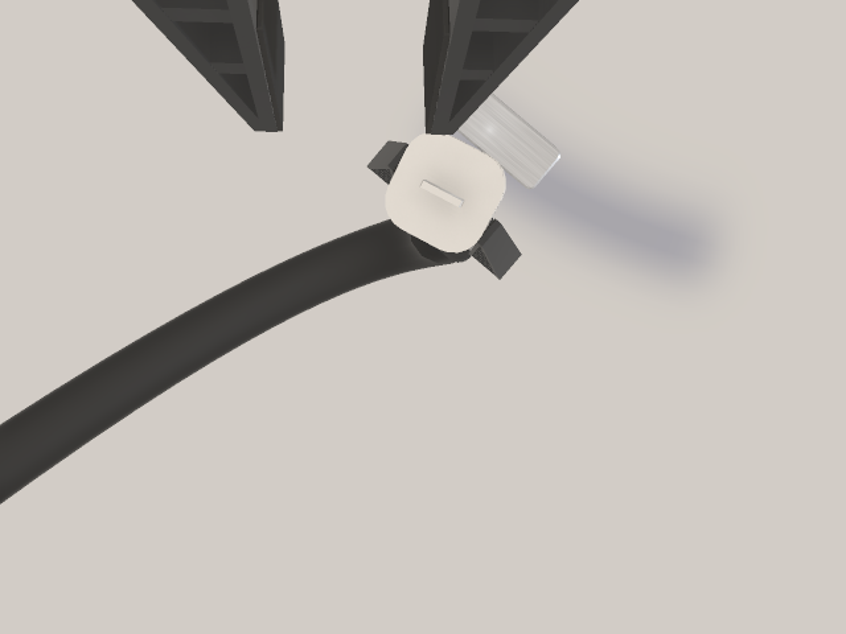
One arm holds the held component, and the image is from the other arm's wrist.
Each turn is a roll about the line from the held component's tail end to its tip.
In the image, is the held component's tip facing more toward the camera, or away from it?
Toward
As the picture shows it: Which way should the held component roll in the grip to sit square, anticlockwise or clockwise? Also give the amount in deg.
Clockwise, 12.5 degrees
